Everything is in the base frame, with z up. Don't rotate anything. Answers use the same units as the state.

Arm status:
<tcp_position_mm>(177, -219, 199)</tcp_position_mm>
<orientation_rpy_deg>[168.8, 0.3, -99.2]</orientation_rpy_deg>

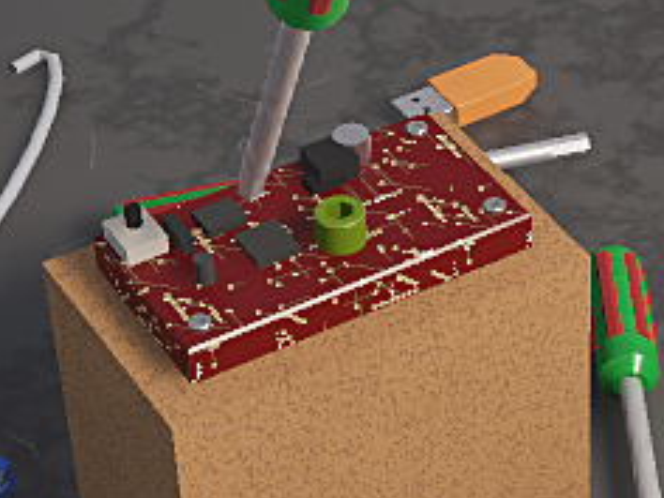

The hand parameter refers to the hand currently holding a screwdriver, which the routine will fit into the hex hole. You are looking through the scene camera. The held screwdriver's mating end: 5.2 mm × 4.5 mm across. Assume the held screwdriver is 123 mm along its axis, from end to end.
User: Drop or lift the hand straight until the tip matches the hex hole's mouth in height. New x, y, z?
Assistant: (177, -219, 182)

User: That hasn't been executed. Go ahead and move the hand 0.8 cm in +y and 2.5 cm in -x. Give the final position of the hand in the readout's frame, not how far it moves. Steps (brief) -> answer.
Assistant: Now at (177, -219, 199)
Move by (-25, 8, 0)
x: 177 - 25 = 152
y: -219 + 8 = -211
z: 199 + 0 = 199
=> (152, -211, 199)
